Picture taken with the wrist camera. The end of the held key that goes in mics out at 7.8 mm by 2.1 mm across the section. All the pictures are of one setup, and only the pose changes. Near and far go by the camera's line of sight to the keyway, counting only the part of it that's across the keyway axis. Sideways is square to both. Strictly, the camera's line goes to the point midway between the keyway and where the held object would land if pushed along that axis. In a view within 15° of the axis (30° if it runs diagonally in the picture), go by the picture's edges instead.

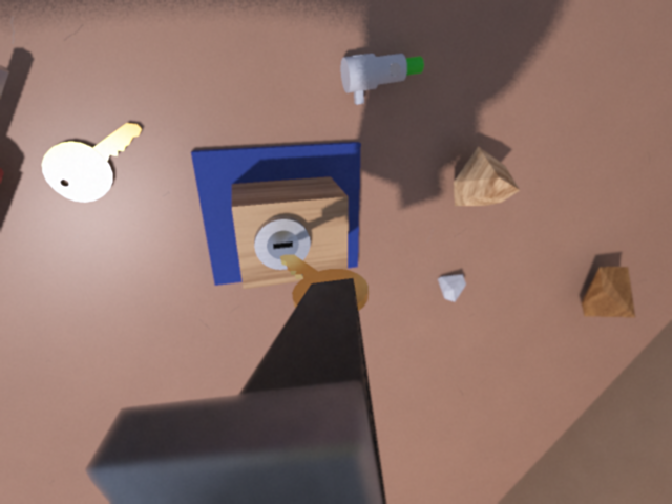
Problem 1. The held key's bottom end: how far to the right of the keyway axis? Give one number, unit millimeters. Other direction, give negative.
-1.4
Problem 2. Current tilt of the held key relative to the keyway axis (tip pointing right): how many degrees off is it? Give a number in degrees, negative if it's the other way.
-22
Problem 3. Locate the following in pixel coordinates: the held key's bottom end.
x=282, y=257
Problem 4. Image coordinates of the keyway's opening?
x=283, y=245
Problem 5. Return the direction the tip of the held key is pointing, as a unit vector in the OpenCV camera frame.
[-0.59, -0.35, 0.73]

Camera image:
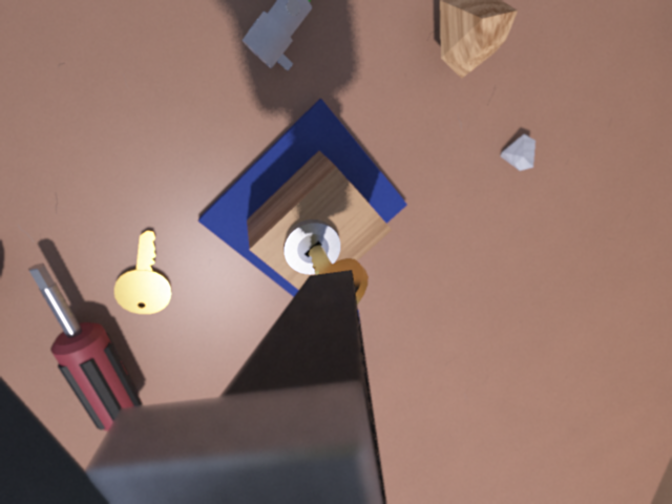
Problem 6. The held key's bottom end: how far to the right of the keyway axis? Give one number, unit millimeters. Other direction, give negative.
0.0
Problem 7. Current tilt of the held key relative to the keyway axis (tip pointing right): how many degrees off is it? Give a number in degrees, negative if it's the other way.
-2
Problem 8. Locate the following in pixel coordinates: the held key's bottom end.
x=313, y=249
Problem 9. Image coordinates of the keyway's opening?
x=313, y=249
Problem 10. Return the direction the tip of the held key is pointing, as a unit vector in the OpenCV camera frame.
[-0.27, -0.42, 0.87]

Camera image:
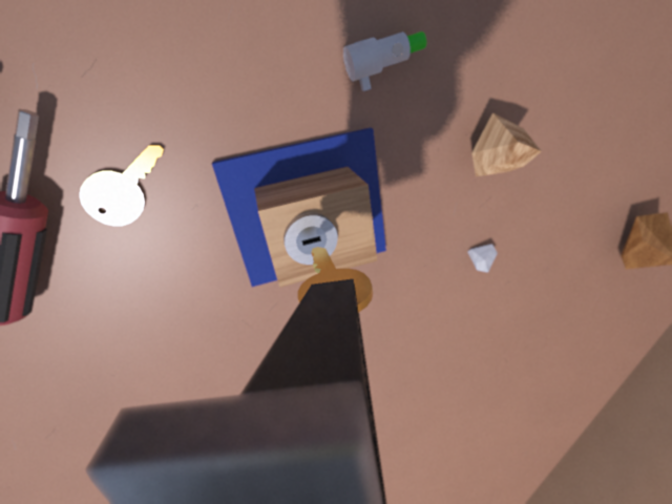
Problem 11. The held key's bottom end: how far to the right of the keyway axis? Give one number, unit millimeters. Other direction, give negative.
0.0
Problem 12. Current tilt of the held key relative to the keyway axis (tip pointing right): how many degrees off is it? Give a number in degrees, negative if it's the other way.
0
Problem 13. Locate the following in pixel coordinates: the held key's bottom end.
x=315, y=249
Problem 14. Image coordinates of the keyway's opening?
x=311, y=240
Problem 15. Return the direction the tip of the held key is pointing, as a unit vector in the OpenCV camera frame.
[-0.24, -0.44, 0.86]

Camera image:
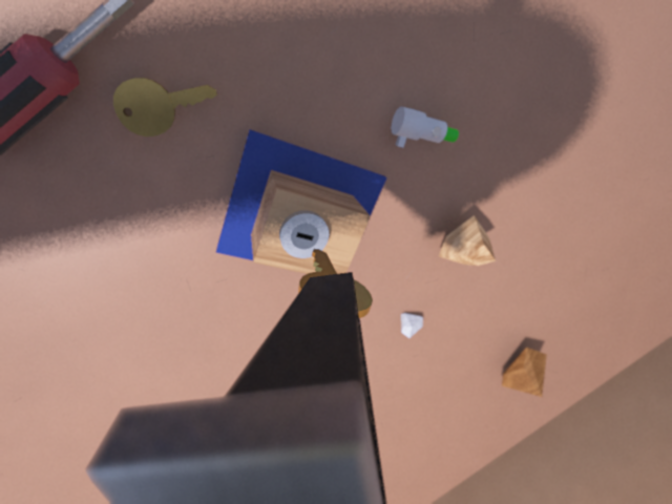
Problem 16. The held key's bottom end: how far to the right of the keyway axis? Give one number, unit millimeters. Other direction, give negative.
+2.1
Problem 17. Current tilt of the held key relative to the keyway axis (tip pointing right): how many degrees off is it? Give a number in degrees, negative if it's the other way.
-1
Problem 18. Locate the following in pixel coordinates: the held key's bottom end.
x=315, y=250
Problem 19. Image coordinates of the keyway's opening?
x=305, y=236
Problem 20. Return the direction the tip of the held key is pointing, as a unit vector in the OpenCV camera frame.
[-0.24, -0.44, 0.86]

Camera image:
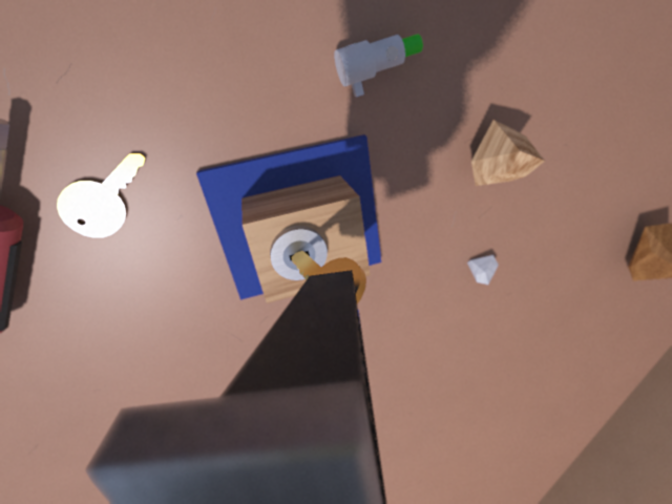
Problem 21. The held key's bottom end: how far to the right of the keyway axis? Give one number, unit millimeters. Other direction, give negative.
-1.9
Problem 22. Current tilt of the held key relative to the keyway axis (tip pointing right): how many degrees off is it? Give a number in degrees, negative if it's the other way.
-15
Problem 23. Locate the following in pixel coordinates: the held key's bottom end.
x=295, y=256
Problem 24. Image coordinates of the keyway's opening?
x=299, y=255
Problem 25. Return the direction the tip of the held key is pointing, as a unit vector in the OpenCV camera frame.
[-0.46, -0.33, 0.82]

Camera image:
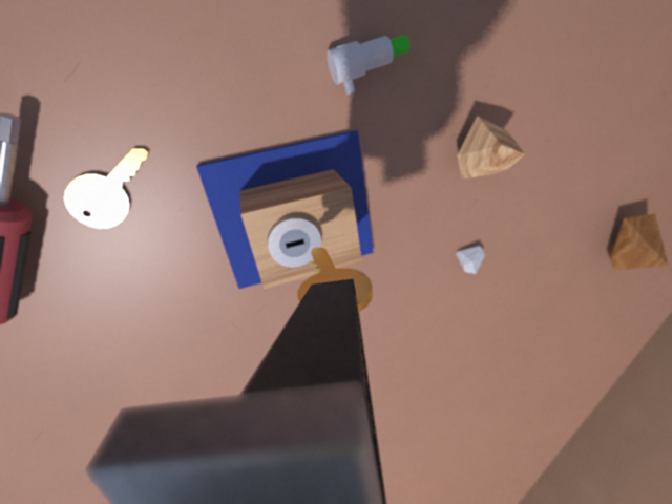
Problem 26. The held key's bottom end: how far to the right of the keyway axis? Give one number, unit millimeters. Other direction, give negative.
+7.1
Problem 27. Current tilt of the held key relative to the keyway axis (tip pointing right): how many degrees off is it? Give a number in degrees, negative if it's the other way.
0
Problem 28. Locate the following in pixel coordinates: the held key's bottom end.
x=315, y=249
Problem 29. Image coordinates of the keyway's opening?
x=295, y=243
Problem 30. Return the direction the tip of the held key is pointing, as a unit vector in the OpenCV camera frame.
[-0.25, -0.44, 0.86]

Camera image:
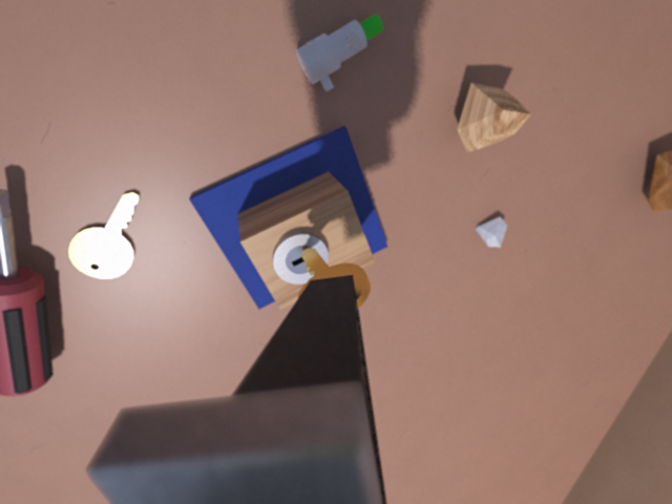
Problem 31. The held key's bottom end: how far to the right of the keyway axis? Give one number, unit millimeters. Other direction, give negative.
+2.9
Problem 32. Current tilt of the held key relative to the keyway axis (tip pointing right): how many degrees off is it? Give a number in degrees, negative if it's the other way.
-5
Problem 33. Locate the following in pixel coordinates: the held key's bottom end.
x=305, y=251
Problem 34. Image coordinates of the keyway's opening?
x=301, y=260
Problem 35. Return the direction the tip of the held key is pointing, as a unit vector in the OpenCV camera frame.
[-0.35, -0.40, 0.84]

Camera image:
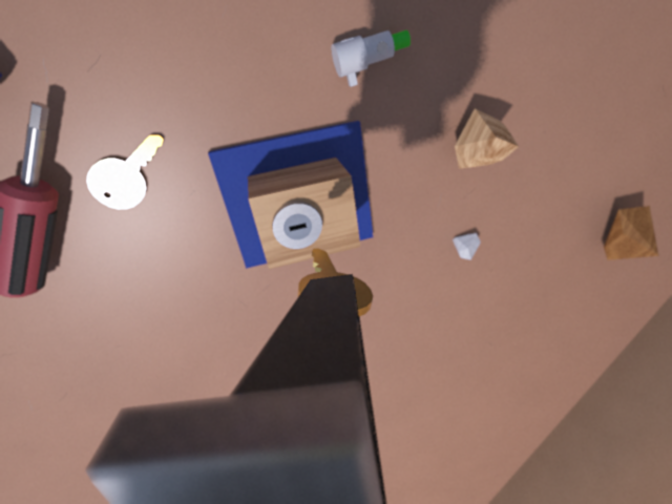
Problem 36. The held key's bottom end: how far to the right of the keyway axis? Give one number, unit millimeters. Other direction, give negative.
+4.3
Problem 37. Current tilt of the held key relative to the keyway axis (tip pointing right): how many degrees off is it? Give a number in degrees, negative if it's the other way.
-2
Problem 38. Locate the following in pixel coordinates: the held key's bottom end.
x=315, y=250
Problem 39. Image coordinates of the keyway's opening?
x=297, y=227
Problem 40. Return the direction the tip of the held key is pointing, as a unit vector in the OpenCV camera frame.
[-0.24, -0.44, 0.86]
